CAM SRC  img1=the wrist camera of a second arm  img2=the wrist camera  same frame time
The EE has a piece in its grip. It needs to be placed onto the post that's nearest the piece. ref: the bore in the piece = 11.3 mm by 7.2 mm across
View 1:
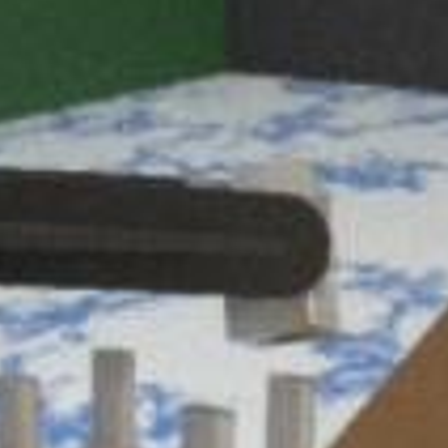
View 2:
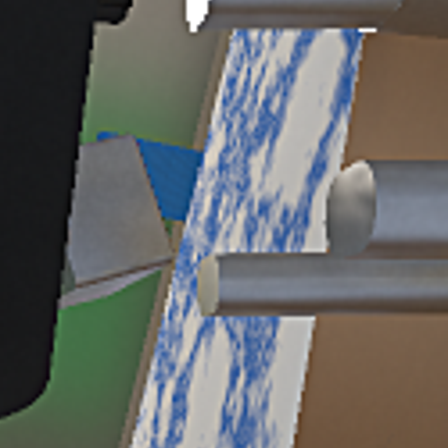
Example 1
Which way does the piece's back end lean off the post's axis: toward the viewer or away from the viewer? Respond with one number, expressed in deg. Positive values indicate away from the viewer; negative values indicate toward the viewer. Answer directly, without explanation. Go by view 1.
21
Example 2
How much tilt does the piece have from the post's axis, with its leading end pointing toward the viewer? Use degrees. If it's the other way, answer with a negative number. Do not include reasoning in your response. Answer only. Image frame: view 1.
21
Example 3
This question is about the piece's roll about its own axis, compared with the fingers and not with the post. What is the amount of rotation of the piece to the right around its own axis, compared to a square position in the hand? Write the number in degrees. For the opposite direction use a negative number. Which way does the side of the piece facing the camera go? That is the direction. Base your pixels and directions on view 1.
-24
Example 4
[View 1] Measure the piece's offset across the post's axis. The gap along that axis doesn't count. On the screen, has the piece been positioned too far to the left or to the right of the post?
It has been positioned too far to the left.
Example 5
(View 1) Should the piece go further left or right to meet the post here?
right
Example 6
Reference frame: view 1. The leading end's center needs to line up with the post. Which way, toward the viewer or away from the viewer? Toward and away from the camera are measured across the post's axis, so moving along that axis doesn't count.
Away
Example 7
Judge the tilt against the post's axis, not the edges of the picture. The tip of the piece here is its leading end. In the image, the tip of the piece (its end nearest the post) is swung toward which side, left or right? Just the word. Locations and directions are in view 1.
right
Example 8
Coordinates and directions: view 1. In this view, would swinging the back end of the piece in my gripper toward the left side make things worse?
Yes
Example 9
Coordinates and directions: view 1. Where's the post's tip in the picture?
[291, 377]
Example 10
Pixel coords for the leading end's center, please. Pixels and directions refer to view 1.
[284, 338]
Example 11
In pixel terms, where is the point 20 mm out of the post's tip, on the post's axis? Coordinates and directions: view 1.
[295, 280]
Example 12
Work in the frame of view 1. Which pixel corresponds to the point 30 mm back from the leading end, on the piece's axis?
[273, 194]
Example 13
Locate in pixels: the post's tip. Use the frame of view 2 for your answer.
[207, 285]
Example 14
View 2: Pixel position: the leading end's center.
[119, 218]
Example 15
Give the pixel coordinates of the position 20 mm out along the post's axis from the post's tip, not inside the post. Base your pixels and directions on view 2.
[32, 287]
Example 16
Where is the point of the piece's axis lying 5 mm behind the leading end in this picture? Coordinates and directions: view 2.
[81, 228]
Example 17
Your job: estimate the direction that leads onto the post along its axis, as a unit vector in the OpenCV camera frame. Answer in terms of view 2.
[1.00, -0.01, 0.02]
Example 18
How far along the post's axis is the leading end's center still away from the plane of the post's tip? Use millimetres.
9.5 mm
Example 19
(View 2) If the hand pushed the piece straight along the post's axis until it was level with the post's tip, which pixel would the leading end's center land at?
[201, 217]
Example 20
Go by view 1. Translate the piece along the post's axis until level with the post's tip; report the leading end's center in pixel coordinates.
[282, 385]
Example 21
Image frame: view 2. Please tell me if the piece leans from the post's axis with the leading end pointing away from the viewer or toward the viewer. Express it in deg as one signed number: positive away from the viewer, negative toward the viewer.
19
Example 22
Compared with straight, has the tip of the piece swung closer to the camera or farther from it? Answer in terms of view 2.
farther
